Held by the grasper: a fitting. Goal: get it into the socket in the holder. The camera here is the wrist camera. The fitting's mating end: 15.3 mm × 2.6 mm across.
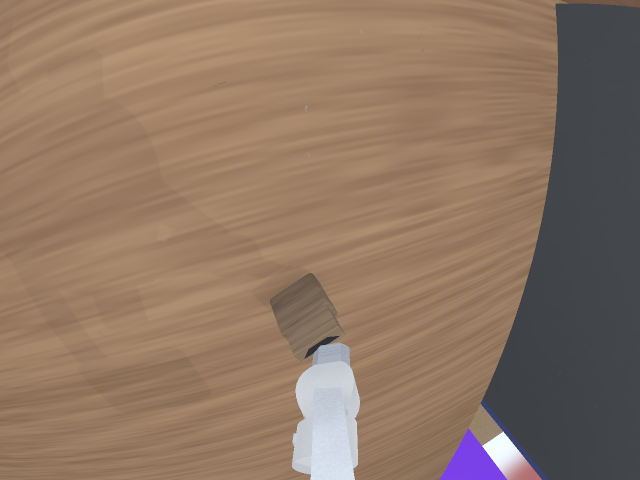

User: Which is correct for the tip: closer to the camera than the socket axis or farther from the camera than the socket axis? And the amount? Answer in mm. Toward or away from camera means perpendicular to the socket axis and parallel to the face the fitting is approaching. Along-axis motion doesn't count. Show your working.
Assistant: Tip at (330, 346), socket at (320, 345)
Gap along the axis ≈ 7.0 mm
Pushed straight in, it lands at (324, 335)
Its miss has a component of 7.2 px closer to the camera
Scale that way ≈ 1.49 px/mm
Offset = 7.2 / 1.49 = 4.8 mm
So: 4.8 mm closer
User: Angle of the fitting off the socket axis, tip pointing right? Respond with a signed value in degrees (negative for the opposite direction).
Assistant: +18
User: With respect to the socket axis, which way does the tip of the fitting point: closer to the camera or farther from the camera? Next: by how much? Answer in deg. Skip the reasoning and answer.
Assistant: 17° farther
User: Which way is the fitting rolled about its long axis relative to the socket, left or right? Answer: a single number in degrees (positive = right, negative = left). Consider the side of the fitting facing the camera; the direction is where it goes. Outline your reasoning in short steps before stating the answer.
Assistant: Across its tip, its midline runs from (316, 348) to (345, 343)
Matched to the socket, that would run from (317, 351) to (344, 340)
So it's rolled about 16° right
So: +16
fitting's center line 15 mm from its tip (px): (329, 369)
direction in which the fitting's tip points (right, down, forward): [0.05, -0.32, 0.95]
